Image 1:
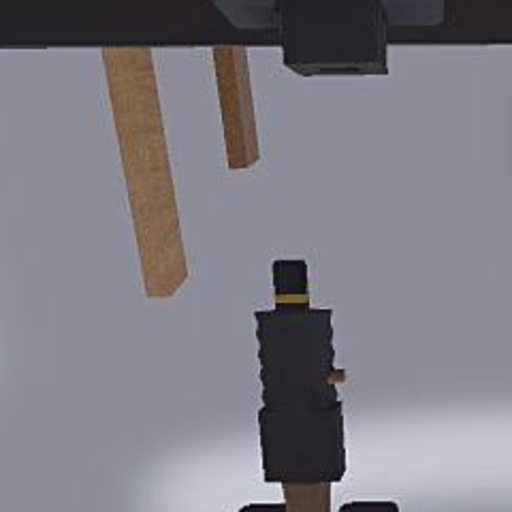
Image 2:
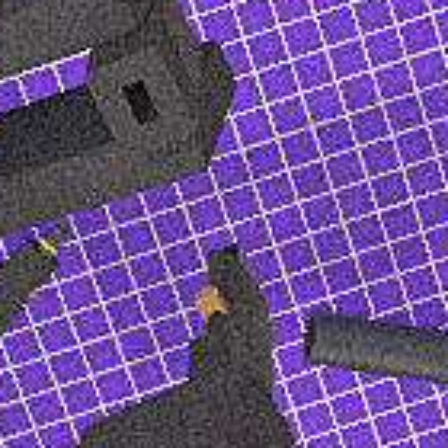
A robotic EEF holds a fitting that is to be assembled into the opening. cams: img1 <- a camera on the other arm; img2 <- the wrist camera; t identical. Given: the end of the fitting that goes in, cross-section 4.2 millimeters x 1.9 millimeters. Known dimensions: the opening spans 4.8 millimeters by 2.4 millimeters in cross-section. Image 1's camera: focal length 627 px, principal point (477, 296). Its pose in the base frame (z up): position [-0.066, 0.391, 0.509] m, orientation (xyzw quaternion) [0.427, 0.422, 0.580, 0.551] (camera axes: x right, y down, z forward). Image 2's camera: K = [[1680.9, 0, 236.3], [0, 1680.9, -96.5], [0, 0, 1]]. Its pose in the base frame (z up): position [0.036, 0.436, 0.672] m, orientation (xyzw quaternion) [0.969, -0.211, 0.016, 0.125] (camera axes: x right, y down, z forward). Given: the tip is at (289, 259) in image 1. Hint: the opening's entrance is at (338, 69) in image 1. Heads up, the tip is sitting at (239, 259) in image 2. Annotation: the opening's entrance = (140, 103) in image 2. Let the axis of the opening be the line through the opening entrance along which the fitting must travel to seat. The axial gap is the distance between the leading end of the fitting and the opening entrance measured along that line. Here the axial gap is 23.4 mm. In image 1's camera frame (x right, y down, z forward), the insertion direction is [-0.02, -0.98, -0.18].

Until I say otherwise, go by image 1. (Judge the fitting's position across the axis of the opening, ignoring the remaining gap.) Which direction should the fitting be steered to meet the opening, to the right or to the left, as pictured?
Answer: It should be steered to the right.
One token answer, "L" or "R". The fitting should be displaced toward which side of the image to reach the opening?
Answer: R
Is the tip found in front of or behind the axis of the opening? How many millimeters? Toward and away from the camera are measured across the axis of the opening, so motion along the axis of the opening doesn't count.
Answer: Behind, 9.2 mm
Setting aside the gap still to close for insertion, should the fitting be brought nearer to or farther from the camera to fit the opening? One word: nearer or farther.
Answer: nearer
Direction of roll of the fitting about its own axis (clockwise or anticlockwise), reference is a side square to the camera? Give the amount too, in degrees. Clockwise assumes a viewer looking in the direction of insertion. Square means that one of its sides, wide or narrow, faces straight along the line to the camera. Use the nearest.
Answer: Can't tell exactly from this view: somewhere between 3° anticlockwise and 34° anticlockwise. I'd look again from closer, or from another side.
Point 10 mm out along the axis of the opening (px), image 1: (343, 155)
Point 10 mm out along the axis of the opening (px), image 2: (135, 142)
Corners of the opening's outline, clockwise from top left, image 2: (121, 88), (141, 79), (160, 117), (139, 126)
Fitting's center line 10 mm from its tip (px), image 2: (239, 314)
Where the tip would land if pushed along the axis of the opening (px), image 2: (239, 153)
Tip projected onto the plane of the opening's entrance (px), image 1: (274, 80)
